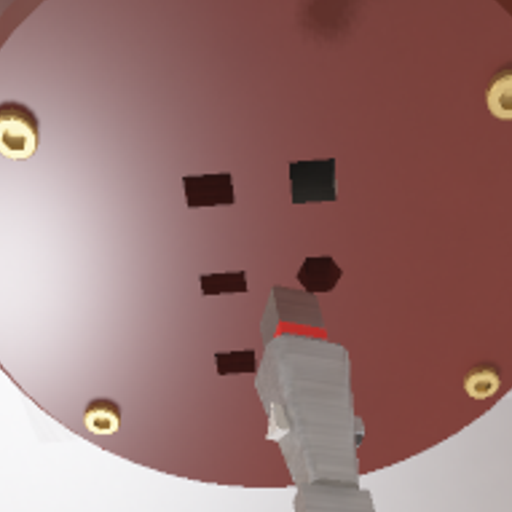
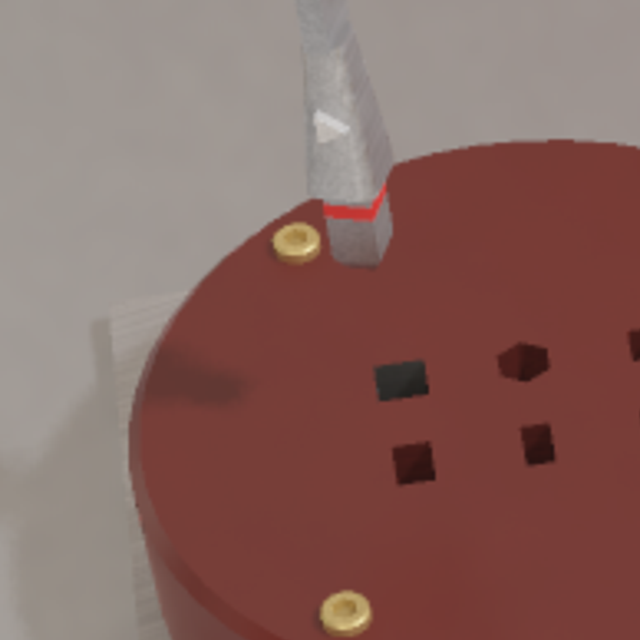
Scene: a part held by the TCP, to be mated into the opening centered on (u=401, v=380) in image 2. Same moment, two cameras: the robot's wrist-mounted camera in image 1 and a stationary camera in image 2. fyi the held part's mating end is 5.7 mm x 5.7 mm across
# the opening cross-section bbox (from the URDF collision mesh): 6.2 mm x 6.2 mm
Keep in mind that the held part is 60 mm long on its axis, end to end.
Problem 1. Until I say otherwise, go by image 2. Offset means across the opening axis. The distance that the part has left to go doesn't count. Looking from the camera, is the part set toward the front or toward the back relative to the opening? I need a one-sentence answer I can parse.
It is set toward the front.

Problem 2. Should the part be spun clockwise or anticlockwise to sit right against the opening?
anticlockwise

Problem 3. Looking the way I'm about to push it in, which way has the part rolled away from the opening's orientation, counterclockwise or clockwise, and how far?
Clockwise, 21°.

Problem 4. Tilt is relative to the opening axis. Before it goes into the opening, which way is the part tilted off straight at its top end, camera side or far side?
Far side

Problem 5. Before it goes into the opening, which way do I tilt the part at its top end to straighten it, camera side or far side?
Camera side
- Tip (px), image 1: [285, 299]
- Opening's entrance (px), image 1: [313, 181]
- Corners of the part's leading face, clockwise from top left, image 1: [275, 285], [302, 290], [294, 313], [267, 308]
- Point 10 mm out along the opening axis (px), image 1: [320, 226]
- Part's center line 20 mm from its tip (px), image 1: [311, 412]
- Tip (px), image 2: [365, 259]
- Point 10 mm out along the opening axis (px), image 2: [391, 322]
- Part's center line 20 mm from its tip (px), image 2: [342, 123]
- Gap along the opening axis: 26.2 mm
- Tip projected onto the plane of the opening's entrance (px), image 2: [392, 415]
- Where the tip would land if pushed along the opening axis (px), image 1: [270, 173]

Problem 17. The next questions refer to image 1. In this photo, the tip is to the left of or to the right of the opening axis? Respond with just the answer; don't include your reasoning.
Left

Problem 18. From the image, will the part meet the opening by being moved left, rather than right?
No
